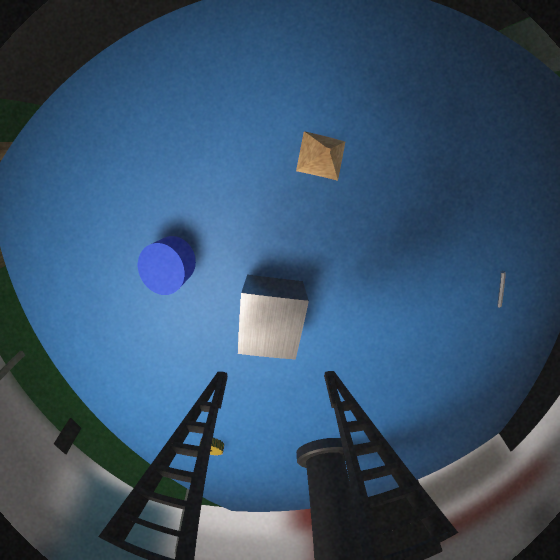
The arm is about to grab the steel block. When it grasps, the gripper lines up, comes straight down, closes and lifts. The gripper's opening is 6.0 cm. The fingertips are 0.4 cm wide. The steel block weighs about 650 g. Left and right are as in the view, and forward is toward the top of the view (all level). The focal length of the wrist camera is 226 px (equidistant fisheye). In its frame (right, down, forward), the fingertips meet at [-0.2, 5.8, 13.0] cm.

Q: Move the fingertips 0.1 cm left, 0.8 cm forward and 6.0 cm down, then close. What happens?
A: It's held firmly, and lifts cleanly.

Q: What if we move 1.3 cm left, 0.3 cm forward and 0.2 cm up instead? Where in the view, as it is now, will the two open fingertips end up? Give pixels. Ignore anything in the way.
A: [205, 371] and [304, 373]

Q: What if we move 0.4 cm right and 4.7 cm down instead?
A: [242, 332] and [318, 332]

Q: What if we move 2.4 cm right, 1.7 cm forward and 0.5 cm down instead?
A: [264, 348] and [362, 345]

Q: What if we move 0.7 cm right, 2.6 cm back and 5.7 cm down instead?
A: [250, 350] and [317, 349]

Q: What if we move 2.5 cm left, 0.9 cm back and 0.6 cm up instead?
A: [190, 387] and [284, 391]

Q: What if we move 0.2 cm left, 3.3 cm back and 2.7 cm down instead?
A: [235, 379] and [311, 379]

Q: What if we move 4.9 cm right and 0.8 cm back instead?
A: [305, 383] and [390, 374]

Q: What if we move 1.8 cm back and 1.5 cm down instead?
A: [234, 376] and [317, 376]
